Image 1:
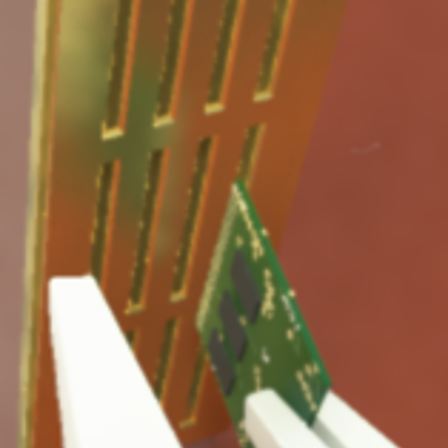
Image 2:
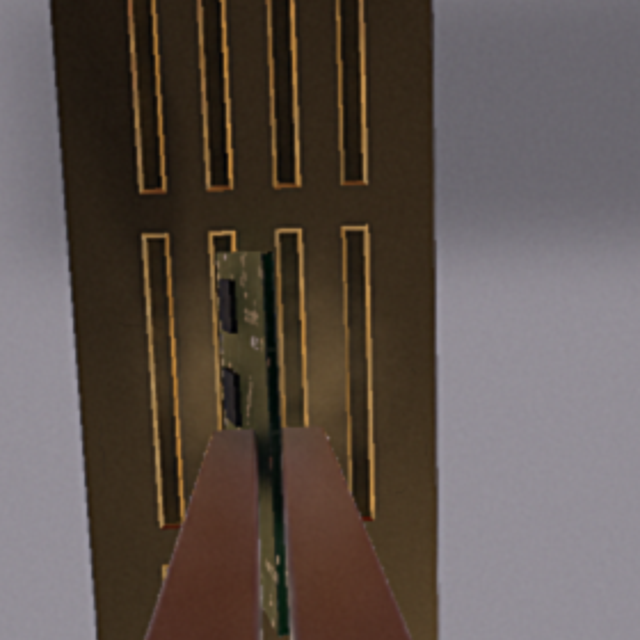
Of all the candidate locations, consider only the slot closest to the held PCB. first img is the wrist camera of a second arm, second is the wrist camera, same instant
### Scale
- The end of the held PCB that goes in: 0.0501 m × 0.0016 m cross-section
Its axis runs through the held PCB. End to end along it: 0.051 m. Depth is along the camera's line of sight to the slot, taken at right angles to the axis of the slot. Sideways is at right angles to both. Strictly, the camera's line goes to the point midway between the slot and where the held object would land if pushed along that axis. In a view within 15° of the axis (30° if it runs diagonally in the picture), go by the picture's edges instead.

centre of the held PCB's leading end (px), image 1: (216, 255)
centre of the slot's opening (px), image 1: (192, 224)
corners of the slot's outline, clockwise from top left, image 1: (202, 140), (215, 137), (184, 296), (172, 299)
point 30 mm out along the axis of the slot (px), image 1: (255, 319)
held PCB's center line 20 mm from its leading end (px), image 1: (246, 328)
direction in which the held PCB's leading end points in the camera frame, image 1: [-0.21, -0.78, 0.59]
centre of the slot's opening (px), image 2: (229, 382)
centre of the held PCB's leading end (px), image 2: (228, 402)
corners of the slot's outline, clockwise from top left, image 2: (212, 235), (231, 234), (244, 522), (226, 523)
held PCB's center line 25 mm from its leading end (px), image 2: (248, 422)
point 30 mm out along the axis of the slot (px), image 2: (224, 417)
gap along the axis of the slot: 12 mm
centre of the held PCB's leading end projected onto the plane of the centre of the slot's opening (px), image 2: (229, 389)
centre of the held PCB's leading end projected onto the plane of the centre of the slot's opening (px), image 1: (193, 220)
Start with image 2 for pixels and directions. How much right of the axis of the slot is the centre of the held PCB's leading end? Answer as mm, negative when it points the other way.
0
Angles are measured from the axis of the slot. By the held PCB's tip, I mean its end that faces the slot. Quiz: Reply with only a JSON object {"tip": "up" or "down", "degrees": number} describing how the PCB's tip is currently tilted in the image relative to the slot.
{"tip": "down", "degrees": 4.3}
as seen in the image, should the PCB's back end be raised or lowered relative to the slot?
it should be lowered.
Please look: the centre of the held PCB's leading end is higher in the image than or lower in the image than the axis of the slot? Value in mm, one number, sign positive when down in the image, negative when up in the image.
1
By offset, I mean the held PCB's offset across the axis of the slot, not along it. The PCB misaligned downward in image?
Yes
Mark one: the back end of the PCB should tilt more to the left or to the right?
left
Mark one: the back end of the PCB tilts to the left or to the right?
right
